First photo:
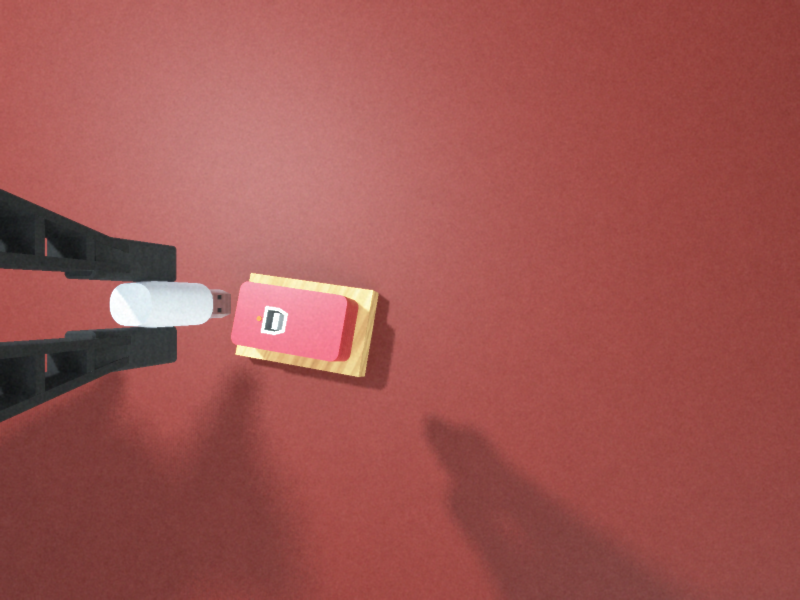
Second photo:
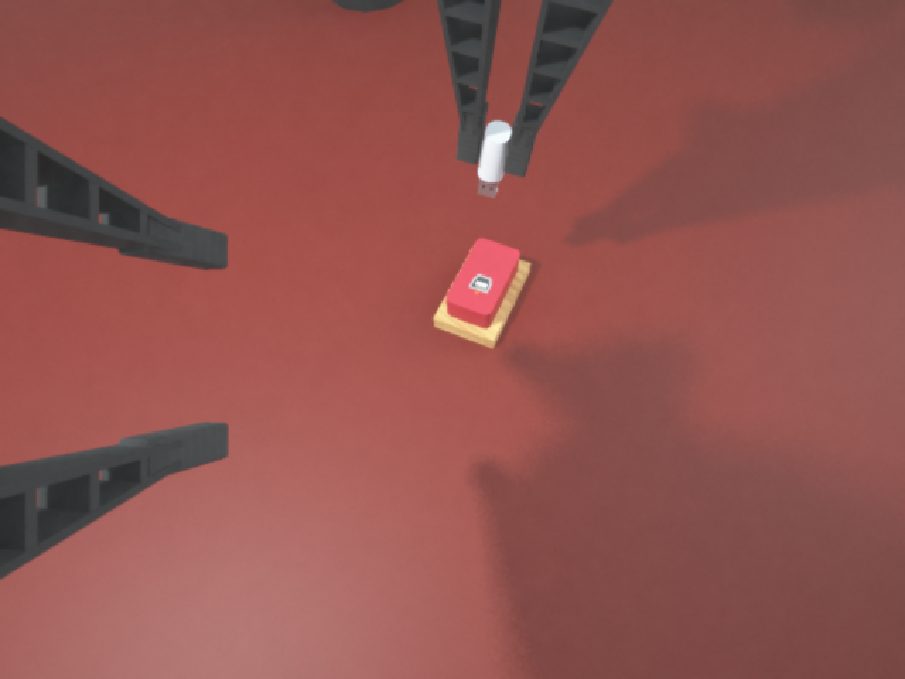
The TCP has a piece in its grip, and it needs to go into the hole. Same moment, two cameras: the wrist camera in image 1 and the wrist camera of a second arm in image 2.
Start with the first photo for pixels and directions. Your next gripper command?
Swing the piece's rear end 7° up in the image, pivoting on its leading end. Twist it 8° clockwise, as seen from its rear end. Move the piece 0.23 cm down in the image and 1.07 cm away from the camera. Then slide it straight in.
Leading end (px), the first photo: [220, 303]
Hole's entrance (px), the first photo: [274, 321]
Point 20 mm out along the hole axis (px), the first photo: [249, 316]
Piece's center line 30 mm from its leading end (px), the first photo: [143, 304]
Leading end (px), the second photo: [488, 190]
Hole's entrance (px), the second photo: [481, 283]
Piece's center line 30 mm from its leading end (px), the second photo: [497, 139]
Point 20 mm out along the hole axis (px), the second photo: [481, 260]
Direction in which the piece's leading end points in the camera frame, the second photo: [-0.06, 0.41, 0.91]
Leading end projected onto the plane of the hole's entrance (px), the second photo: [485, 266]
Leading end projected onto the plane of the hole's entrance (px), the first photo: [300, 319]
